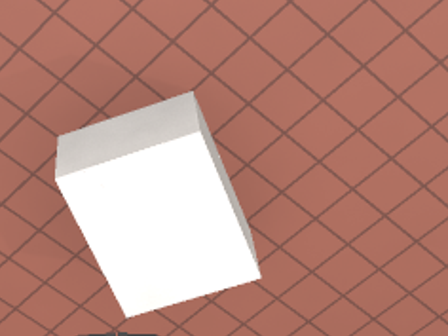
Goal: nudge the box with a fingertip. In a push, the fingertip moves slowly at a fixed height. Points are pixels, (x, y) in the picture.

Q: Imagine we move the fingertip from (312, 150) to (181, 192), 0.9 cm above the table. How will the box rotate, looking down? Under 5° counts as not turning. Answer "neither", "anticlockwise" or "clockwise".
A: neither
